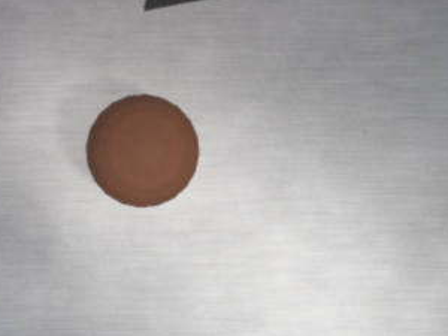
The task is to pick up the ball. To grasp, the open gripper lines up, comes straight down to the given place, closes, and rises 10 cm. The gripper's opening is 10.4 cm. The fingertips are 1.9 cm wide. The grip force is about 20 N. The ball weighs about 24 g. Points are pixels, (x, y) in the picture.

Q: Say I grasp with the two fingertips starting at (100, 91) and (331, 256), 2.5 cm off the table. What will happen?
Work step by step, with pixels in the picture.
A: Way in: clear.
The fingers overlap it by 1.8 cm from their tips.
Width at the pads: 4.0 cm
Once gripped, the pads press on it about 10° from head-on.
Weight: about 24 g
Center of mass: (142, 150), 0.8 cm horizontally from the middle of where it's gripped
The pads can hold that.
Answer: It's held firmly, and lifts cleanly.
